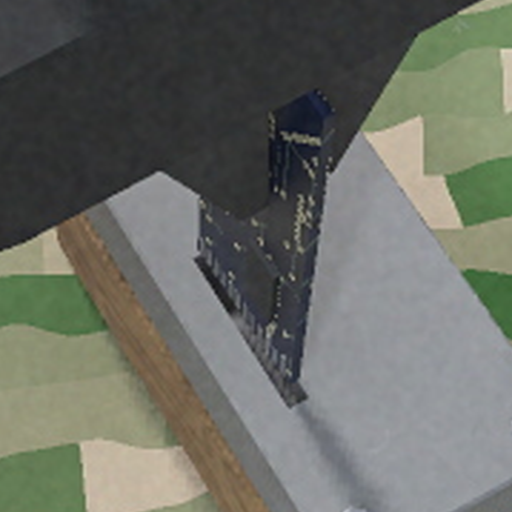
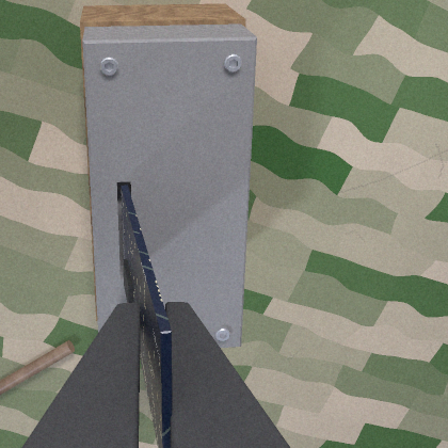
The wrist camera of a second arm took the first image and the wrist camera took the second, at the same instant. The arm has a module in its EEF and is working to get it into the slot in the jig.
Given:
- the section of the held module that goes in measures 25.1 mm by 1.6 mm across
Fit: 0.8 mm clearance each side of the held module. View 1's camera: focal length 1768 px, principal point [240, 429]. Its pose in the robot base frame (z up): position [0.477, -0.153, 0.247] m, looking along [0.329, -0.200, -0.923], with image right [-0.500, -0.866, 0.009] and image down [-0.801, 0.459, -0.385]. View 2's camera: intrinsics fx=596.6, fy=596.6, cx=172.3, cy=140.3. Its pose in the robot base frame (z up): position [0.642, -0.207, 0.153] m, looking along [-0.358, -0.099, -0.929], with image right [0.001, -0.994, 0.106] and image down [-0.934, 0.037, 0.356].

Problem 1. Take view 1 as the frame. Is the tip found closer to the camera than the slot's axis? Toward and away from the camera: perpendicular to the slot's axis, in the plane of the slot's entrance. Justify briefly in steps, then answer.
View 1: tip at [247, 314], slot at [249, 326]
View 2: tip at [125, 233], slot at [125, 231]
Let g be the gap along the axis, d the offset away from view 1's camera, and s the offset to the right in view 1
s ≈ -0.4 mm
In view 1 it looks 1.7 mm out along the axis: 0.44 g + 0.9 d = 1.7
In view 2 it looks 0.5 mm out along the axis: 0.49 g - 0.73 d + 0.48 s = 0.5
Solving: g = 2.4 mm, d = 0.7 mm
Answer: no

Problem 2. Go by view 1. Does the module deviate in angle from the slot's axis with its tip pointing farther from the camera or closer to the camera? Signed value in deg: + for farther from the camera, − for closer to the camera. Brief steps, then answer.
Tip at [247, 314]
20 mm back along its center line: [254, 232]
If it were straight, that would be at [249, 244]
The difference has a component of 13.1 px farther from the camera
At about 6.87 px/mm, that's 13.1 / 6.87 = 1.9 mm
Its back end leans asin(1.9 / 20) = 5° that way, so its tip points closer to the camera
Answer: -5

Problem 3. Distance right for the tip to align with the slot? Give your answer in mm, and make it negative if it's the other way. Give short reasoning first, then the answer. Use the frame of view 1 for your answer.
Tip at [247, 314], slot at [249, 326]
Gap along the axis ≈ 2.5 mm
Pushed straight in, it lands at [247, 322]
Its miss has a component of 2.8 px left
Scale that way ≈ 7.16 px/mm
Offset = 2.8 / 7.16 = 0.4 mm
Answer: 0.4

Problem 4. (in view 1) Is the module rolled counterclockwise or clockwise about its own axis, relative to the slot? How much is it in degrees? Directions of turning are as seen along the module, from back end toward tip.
0 degrees

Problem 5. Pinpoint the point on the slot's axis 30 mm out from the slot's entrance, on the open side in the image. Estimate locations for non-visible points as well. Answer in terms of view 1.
[253, 220]

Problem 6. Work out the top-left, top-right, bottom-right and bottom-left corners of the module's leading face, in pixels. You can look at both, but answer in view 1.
[197, 249], [207, 245], [299, 380], [289, 385]

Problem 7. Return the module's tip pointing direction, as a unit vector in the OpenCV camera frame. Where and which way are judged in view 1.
[-0.04, 0.47, 0.88]

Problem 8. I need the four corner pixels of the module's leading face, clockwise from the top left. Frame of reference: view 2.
[120, 185], [127, 184], [130, 280], [124, 280]

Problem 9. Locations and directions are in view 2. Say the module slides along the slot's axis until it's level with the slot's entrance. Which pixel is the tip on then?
[125, 228]
